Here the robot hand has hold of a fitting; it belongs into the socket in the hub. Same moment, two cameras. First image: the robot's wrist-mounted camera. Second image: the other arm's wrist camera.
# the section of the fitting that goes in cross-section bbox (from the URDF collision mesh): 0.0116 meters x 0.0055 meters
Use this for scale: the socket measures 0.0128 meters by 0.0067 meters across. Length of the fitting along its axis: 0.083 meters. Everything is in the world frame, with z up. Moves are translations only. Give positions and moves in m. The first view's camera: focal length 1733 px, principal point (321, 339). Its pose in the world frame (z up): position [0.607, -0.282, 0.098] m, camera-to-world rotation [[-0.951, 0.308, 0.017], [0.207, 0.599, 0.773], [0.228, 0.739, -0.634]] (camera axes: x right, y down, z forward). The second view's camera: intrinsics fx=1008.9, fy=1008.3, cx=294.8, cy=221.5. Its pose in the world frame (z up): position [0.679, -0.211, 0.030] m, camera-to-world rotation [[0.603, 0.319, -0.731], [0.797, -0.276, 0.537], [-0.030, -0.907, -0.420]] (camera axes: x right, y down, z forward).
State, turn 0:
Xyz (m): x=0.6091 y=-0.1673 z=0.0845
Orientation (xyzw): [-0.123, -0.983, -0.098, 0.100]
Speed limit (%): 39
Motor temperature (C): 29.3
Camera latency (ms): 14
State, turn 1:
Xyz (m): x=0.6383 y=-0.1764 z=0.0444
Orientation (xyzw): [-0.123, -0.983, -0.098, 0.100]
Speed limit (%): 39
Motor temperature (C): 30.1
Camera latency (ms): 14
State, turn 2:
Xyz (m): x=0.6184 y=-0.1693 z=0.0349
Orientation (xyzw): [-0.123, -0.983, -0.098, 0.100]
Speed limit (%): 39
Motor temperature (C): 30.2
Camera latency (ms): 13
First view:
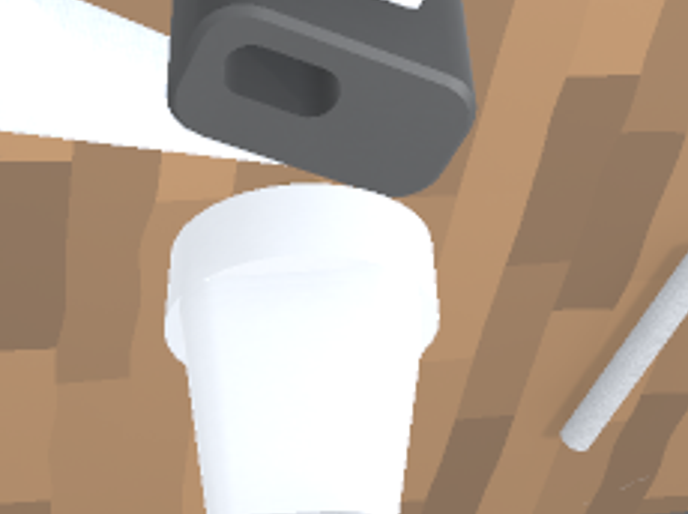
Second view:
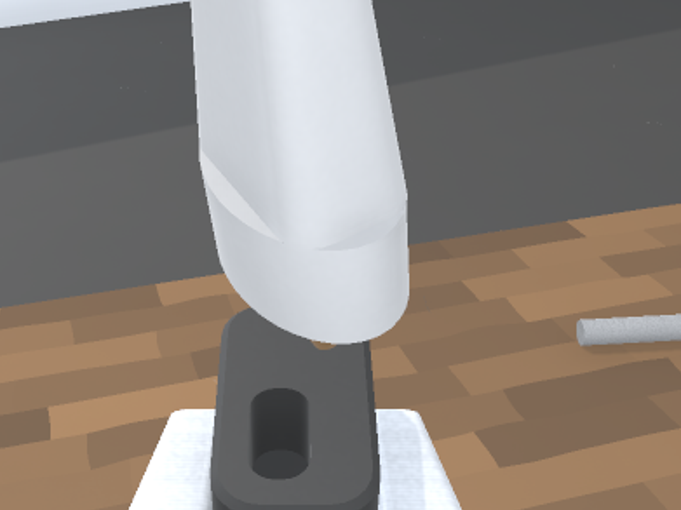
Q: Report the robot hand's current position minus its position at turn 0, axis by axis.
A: x=0.0093 y=-0.0020 z=-0.0496
